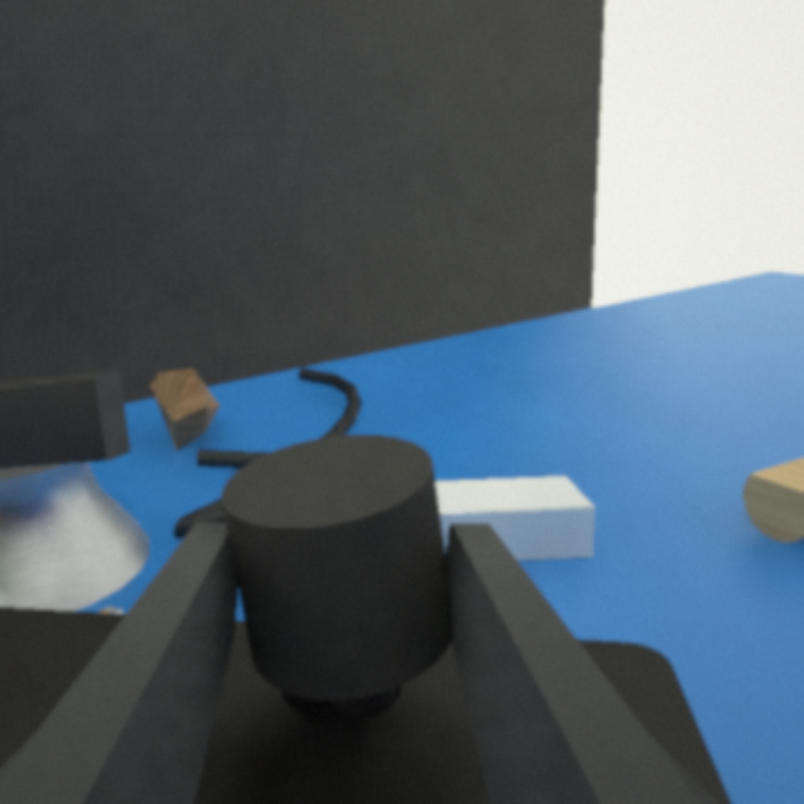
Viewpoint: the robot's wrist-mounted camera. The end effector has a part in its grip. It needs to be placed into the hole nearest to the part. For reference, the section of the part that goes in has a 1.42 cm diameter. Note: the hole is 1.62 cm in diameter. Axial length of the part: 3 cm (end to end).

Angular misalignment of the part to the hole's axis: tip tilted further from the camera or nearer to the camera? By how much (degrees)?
Further, 2.9°
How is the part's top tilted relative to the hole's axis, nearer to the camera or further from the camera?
Nearer
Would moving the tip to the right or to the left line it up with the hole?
Left
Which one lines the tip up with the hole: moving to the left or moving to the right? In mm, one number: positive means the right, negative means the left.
-2.8
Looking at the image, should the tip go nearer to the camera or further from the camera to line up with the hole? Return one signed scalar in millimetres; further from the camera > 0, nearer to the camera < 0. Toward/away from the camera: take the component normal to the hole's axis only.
2.7
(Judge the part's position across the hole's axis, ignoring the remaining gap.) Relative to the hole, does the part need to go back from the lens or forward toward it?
Back from the lens, 2.7 mm.
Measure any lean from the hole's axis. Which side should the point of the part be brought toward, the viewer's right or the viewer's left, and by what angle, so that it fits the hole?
The viewer's left, 8.7°
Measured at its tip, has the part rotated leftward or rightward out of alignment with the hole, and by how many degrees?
Rightward, 8.7°
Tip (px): x=362, y=688
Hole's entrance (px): x=340, y=684
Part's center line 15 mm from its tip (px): x=344, y=584
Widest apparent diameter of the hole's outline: 121 px
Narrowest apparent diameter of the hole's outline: 71 px
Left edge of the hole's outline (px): x=280, y=684
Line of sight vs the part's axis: 54.9°
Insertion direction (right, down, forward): [0.00, 0.99, 0.15]
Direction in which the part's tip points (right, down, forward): [0.15, 0.97, 0.20]
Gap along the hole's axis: 1.1 mm
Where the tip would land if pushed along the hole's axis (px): x=362, y=696
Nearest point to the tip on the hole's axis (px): x=340, y=676
